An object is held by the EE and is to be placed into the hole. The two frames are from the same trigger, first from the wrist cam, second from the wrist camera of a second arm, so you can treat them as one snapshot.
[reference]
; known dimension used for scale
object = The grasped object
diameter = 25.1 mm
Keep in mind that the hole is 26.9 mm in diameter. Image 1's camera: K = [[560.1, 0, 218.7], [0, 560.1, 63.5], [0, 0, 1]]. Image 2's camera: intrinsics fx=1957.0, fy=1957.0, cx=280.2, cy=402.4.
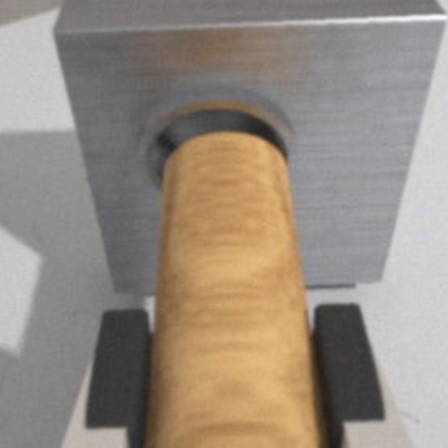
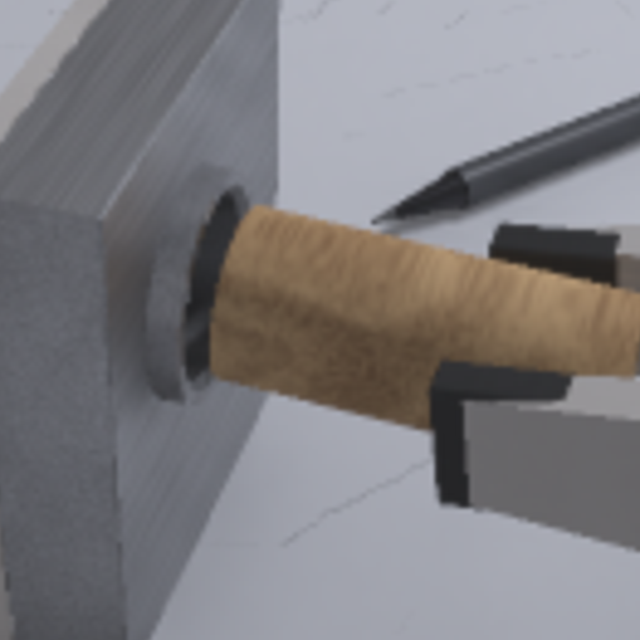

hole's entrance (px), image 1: [216, 162]
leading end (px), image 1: [225, 175]
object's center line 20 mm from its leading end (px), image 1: [228, 263]
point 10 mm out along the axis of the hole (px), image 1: [218, 200]
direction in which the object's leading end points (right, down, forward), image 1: [-0.02, -0.62, 0.78]
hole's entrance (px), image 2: [218, 288]
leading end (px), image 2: [238, 292]
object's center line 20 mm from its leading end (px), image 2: [375, 325]
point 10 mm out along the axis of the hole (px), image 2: [287, 302]
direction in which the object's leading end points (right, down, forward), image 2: [-0.95, -0.24, 0.20]
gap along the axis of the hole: 2 mm
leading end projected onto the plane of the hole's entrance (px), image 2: [222, 289]
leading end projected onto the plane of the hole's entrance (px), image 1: [224, 166]
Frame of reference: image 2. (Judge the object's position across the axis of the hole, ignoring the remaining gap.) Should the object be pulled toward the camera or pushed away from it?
pulled
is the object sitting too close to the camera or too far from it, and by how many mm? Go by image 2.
too far from the camera, 2 mm
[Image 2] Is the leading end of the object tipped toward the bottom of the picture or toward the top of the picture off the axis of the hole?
up
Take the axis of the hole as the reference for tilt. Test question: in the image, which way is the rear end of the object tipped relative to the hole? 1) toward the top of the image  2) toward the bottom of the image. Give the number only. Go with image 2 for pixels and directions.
2
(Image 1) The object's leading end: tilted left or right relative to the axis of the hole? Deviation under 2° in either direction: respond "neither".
neither
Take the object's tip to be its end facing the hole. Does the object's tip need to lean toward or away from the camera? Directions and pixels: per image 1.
It needs to lean away from the camera.
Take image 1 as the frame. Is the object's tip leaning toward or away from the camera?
It's leaning toward the camera.
